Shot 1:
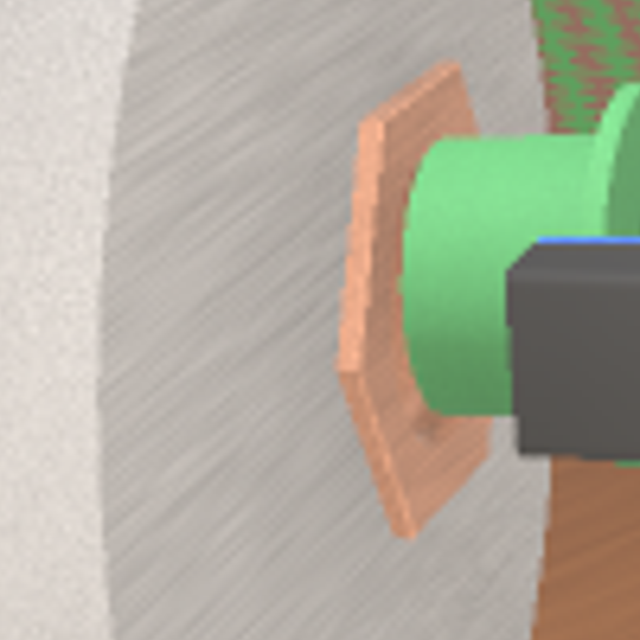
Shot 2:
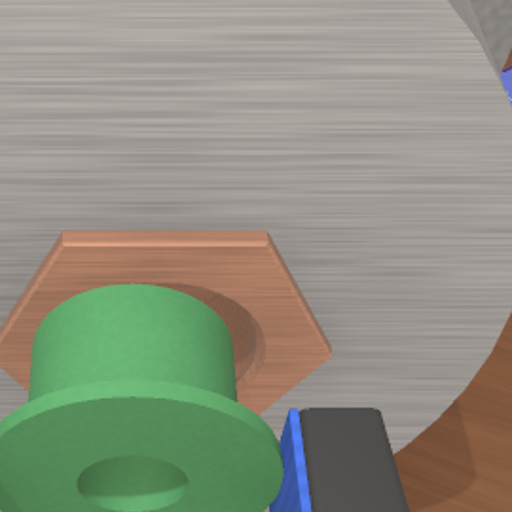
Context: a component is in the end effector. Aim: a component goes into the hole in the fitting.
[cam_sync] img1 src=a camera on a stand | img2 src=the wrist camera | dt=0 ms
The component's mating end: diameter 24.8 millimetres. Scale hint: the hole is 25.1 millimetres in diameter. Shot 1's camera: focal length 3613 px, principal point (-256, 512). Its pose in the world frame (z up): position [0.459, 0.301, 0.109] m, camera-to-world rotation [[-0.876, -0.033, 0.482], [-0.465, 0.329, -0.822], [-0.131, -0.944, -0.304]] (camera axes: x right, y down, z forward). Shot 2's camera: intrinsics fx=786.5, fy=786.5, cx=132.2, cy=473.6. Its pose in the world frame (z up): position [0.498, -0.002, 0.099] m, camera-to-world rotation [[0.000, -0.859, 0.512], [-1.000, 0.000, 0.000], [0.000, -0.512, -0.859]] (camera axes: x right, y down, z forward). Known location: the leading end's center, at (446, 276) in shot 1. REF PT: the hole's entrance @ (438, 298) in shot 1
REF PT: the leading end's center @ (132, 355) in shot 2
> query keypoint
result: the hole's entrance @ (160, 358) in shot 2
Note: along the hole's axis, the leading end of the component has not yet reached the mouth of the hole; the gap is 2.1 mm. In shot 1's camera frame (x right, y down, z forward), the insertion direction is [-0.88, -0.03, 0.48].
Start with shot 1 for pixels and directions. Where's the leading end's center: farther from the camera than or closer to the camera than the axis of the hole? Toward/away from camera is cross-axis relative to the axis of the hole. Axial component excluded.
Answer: closer
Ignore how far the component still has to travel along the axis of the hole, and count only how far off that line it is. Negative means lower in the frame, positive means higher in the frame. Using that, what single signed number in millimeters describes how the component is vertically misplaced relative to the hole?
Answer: +2 mm
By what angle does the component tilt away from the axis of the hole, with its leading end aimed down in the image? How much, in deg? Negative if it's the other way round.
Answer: 0
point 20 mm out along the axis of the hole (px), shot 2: (163, 493)
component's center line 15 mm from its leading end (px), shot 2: (132, 457)
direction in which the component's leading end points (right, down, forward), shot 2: [0.00, -0.86, 0.51]
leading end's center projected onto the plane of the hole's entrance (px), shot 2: (132, 342)
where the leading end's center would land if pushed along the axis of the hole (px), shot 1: (423, 276)
